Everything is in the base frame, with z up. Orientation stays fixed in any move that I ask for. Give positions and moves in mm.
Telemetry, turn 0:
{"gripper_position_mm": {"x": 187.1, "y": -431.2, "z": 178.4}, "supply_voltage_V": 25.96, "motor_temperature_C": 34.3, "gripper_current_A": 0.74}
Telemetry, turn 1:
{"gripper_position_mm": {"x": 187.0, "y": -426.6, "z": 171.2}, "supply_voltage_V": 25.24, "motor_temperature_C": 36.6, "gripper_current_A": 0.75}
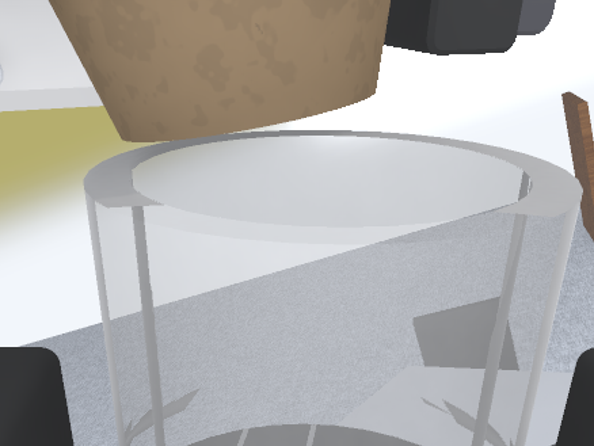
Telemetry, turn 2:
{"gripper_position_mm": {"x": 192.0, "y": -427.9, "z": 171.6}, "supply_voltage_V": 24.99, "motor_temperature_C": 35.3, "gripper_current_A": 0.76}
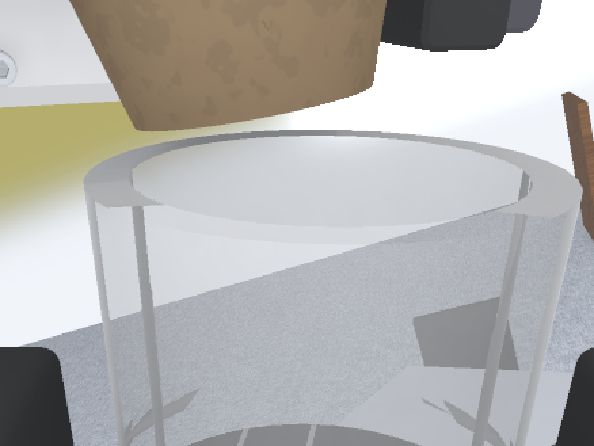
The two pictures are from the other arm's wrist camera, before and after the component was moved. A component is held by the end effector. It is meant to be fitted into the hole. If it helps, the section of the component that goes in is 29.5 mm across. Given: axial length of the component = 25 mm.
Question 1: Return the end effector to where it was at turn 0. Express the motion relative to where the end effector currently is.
{"x": -4.9, "y": -3.3, "z": 6.8}
